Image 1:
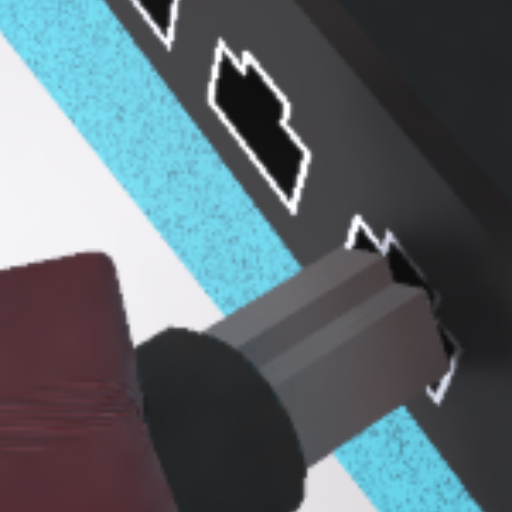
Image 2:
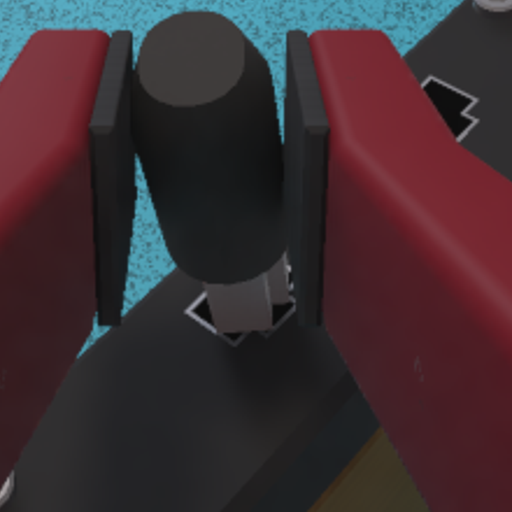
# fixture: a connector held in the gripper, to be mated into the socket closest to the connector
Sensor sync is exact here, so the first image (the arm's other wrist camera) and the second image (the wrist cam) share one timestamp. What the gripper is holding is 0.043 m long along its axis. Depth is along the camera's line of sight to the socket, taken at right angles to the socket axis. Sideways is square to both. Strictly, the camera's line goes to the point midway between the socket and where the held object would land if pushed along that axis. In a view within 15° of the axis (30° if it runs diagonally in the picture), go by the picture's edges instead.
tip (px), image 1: x=387, y=315
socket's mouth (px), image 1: x=397, y=308
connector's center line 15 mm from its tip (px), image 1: x=232, y=415
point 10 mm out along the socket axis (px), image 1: x=285, y=363
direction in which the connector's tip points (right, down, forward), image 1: [0.80, -0.39, 0.45]
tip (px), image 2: x=243, y=288
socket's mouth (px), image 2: x=245, y=294
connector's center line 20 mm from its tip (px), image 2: x=222, y=196
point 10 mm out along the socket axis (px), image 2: x=239, y=242
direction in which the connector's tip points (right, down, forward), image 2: [0.13, 0.61, 0.78]
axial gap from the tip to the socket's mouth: 1.0 mm
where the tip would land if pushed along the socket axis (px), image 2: x=243, y=293
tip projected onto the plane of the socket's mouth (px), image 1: x=397, y=310
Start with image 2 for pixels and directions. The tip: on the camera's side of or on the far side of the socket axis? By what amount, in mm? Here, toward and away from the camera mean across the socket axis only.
0.1 mm to the far side
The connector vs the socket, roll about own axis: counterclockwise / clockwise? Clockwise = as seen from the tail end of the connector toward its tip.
counterclockwise
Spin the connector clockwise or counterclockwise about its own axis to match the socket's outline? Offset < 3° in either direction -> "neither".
clockwise
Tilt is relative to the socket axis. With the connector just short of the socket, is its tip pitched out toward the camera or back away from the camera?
Back away from the camera
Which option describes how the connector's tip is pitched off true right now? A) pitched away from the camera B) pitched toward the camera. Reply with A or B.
A
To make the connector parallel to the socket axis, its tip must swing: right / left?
left
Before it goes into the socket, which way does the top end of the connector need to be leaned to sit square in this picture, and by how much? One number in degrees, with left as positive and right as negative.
-3°
